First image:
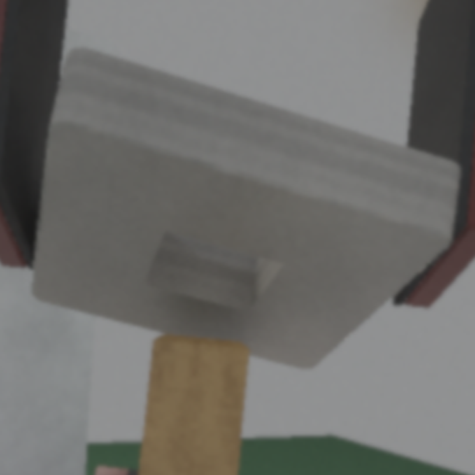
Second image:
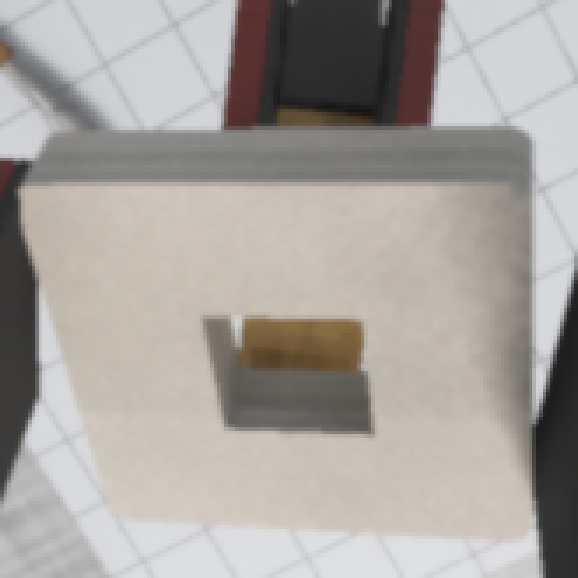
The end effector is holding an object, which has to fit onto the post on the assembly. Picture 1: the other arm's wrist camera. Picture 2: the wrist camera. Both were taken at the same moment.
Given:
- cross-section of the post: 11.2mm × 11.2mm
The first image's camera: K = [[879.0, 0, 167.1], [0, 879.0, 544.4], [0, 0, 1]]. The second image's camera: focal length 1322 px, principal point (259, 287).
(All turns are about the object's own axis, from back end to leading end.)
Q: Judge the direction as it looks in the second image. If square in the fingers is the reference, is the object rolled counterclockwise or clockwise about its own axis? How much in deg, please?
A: Counterclockwise, 11°
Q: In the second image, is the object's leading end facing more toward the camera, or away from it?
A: Away
